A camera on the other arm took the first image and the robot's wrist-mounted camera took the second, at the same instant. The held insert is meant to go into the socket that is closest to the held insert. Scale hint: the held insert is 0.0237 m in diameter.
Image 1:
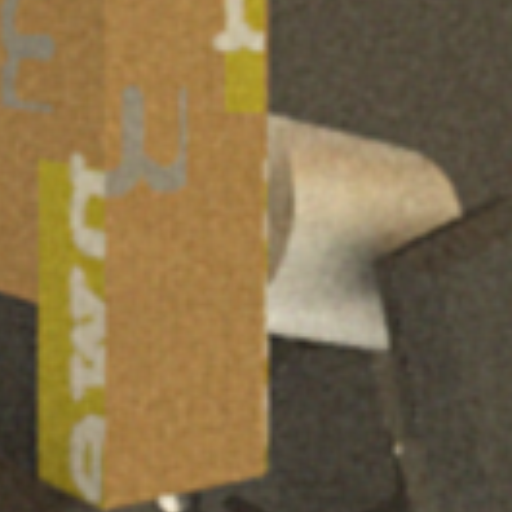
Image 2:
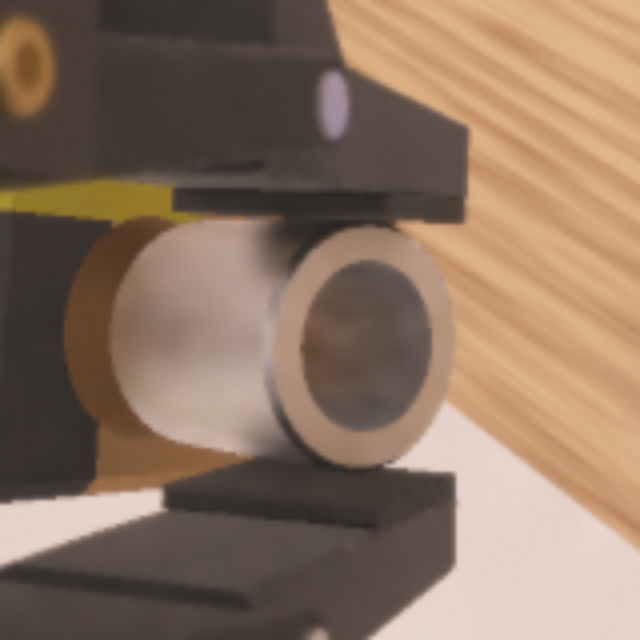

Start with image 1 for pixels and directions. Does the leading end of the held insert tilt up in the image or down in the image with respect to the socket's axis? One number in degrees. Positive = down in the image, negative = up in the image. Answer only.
-13

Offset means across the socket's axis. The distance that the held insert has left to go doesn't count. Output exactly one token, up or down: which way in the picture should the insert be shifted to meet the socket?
up

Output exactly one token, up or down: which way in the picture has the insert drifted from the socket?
down
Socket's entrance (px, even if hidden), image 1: [142, 203]
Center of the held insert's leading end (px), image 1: [220, 213]
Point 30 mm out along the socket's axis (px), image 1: [349, 184]
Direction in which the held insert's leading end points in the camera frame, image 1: [-0.83, -0.23, -0.51]
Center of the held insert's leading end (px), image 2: [207, 332]
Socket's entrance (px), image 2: [147, 327]
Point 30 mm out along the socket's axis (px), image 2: [365, 344]
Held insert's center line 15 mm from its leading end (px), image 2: [293, 339]
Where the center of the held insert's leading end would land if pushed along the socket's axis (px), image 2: [135, 326]
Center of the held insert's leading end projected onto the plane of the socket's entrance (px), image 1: [142, 221]
